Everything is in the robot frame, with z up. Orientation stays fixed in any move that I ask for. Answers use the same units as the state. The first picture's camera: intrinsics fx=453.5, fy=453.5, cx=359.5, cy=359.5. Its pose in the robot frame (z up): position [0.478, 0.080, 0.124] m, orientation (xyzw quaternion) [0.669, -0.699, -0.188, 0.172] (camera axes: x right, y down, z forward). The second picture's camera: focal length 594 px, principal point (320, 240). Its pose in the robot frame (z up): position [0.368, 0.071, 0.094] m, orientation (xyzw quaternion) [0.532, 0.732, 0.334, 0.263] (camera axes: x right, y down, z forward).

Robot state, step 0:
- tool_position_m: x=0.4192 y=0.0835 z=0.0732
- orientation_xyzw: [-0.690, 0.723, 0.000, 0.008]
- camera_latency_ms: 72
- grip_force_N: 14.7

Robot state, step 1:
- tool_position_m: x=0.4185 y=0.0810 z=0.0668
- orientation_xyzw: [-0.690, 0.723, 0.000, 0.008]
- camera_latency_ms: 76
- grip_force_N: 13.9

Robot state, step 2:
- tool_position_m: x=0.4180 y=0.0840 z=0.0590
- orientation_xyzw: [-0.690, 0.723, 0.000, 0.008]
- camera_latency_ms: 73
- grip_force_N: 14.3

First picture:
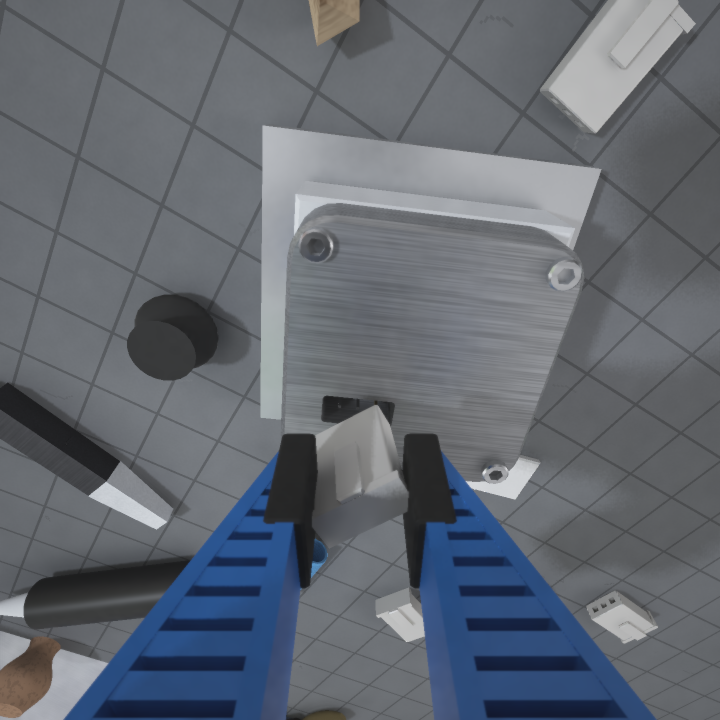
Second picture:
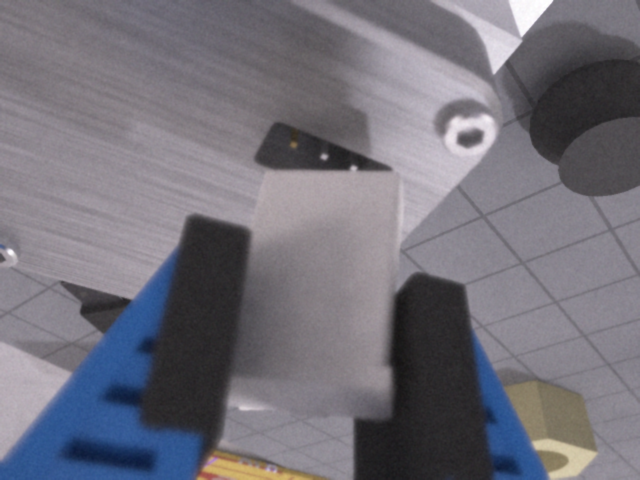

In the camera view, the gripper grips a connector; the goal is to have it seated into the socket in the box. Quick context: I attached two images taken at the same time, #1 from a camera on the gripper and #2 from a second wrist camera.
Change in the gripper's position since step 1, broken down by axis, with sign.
x=-0.0005 y=0.0030 z=-0.0078
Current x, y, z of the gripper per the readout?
x=0.4180 y=0.0840 z=0.0590
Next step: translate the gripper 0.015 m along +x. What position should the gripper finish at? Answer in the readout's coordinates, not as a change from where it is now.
x=0.4330 y=0.0840 z=0.0590
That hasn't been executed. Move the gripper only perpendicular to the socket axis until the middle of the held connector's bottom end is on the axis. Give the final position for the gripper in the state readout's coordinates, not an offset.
x=0.4193 y=0.0829 z=0.0590
